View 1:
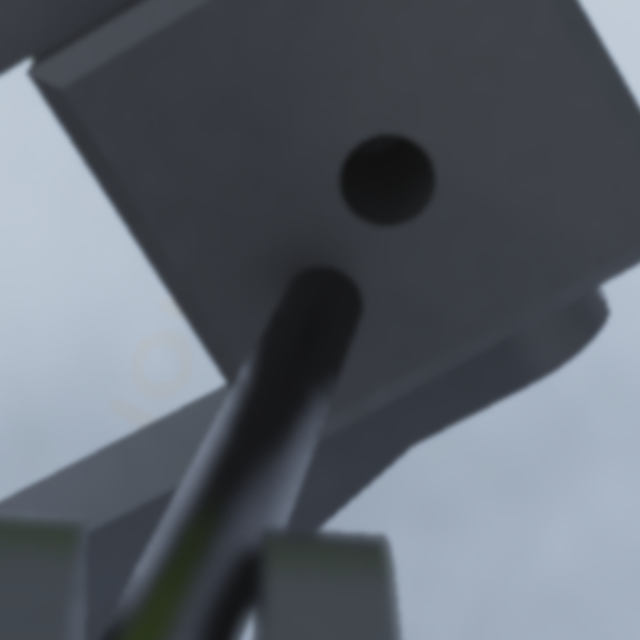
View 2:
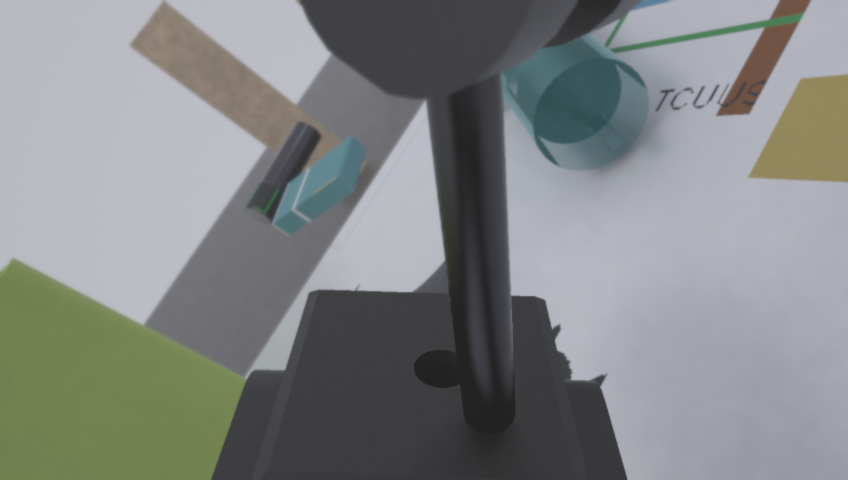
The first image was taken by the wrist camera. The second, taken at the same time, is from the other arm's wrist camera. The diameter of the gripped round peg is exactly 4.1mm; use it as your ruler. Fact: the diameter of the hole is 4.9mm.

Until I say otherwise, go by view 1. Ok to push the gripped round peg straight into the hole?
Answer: No. Tilt the gripped round peg's back end 10° right and 5° farther from the camera, pivoting on its tip. Move the gripped round peg 4 mm right and 5 mm closer to the camera. Then guide it straight in.
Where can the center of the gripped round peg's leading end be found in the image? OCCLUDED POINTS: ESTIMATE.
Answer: (324, 301)
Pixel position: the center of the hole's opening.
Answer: (387, 180)
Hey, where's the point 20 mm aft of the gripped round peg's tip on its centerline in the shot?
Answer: (260, 445)
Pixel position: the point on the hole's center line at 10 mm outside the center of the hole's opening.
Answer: (407, 242)
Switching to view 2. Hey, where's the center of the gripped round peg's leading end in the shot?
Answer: (489, 416)
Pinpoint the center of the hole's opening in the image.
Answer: (441, 368)
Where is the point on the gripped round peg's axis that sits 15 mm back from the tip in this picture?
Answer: (478, 273)
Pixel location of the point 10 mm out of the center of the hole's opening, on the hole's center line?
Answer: (446, 272)
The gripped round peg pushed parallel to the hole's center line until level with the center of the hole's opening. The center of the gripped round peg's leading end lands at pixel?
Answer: (489, 420)
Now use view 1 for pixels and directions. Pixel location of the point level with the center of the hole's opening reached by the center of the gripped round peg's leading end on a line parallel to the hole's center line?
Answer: (324, 298)
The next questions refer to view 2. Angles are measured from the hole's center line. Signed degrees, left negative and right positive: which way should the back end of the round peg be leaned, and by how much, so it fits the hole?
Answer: +7°
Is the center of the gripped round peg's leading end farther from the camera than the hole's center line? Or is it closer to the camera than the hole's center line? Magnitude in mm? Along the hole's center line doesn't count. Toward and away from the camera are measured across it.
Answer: 6 mm closer
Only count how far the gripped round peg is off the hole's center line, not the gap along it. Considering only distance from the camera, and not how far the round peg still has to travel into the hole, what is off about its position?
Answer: It is too close to the camera
